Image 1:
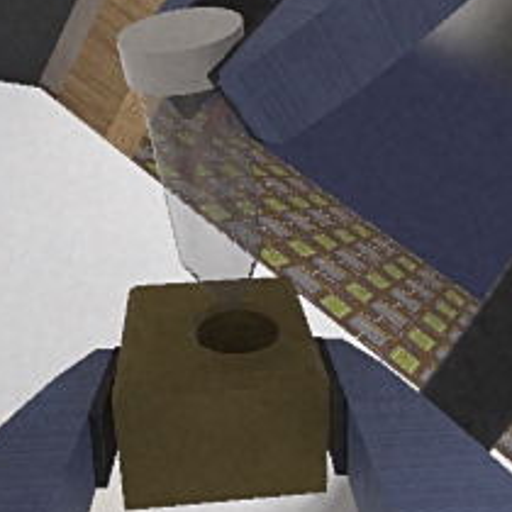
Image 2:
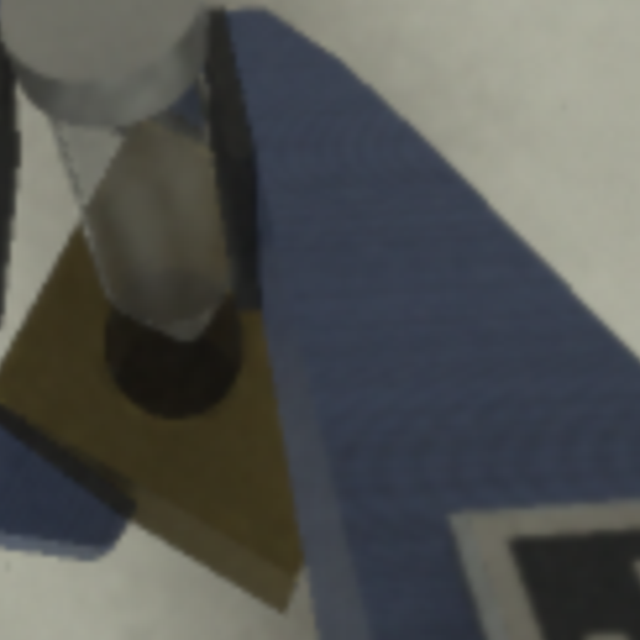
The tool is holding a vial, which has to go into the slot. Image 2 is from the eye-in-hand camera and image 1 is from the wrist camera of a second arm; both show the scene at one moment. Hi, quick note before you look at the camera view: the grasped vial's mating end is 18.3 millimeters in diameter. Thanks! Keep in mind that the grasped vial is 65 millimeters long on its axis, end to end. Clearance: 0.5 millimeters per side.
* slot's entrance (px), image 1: (237, 326)
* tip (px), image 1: (231, 304)
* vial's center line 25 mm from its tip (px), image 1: (214, 216)
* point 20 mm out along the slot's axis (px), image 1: (234, 246)
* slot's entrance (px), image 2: (174, 337)
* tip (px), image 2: (187, 324)
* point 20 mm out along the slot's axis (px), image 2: (172, 288)
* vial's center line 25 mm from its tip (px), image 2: (157, 215)
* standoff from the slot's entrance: 4.8 mm
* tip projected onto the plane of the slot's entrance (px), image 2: (187, 335)
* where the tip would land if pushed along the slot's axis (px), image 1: (232, 323)
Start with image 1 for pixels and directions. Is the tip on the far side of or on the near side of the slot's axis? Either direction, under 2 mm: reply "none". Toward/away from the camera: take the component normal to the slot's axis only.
none
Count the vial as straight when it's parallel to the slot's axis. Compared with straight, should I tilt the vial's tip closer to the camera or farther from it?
Closer to the camera.
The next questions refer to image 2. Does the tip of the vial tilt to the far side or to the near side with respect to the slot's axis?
near side
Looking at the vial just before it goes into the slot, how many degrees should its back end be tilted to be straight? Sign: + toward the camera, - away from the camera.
+12.6°
